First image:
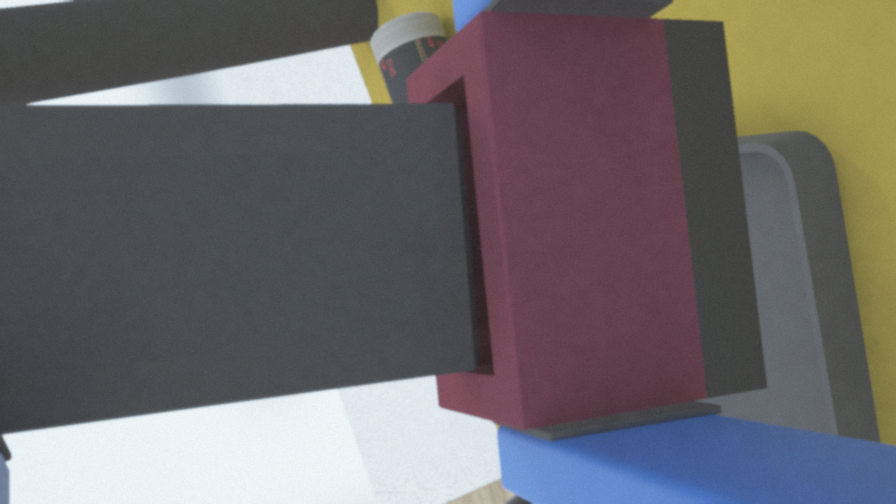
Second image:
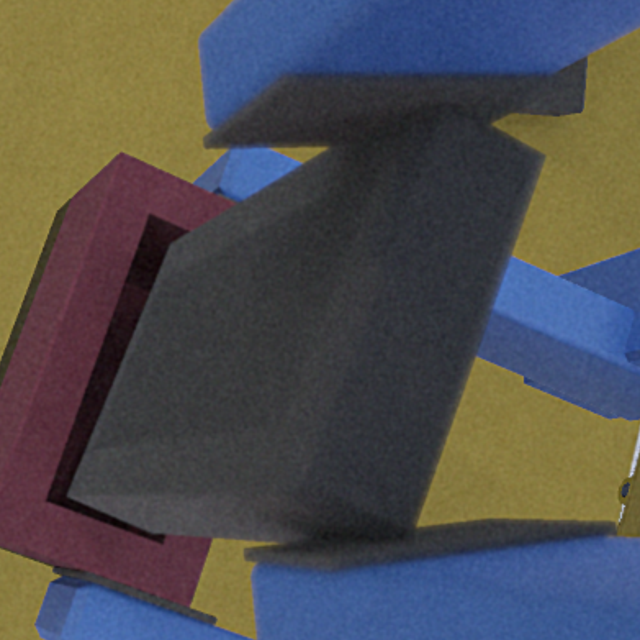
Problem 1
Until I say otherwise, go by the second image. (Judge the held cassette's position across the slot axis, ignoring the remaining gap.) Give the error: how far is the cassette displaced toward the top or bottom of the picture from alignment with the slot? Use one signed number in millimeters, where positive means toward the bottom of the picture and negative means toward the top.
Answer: +1.3 mm
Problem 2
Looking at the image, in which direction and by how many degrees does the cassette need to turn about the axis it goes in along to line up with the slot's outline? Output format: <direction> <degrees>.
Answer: counterclockwise 3
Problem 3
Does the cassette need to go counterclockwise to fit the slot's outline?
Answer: Yes
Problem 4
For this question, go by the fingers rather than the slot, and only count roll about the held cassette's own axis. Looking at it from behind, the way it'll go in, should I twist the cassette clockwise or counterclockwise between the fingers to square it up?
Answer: counterclockwise
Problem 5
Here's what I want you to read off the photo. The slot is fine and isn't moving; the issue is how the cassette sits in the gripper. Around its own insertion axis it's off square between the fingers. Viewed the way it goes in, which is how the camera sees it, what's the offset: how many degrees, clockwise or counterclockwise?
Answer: 28 degrees clockwise
